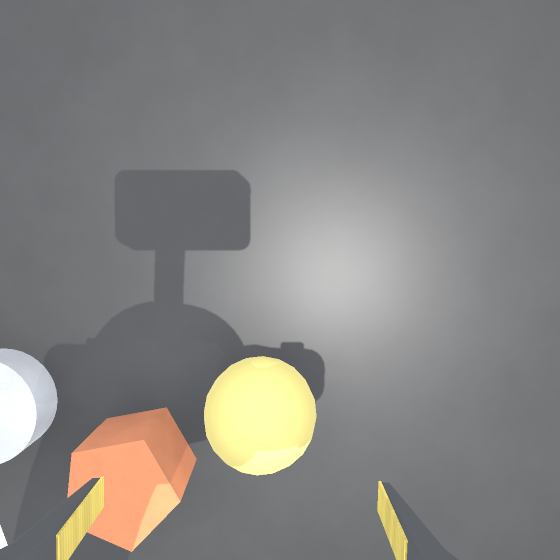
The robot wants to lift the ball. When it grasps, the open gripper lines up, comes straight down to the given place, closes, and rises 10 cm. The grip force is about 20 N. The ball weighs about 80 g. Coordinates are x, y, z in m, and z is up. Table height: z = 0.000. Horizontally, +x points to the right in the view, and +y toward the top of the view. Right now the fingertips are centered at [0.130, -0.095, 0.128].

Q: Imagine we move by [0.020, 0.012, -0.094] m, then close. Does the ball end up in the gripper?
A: No.

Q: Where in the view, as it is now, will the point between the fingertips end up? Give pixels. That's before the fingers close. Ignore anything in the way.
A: [291, 370]

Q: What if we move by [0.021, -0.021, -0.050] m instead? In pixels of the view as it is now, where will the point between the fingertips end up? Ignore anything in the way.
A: [296, 470]

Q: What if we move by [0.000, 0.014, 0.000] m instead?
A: [241, 452]

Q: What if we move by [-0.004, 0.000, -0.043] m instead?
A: [240, 433]

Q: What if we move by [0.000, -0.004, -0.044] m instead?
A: [250, 440]

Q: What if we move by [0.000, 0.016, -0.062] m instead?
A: [252, 383]

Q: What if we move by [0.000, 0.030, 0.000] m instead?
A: [240, 403]

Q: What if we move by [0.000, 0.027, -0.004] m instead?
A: [241, 409]
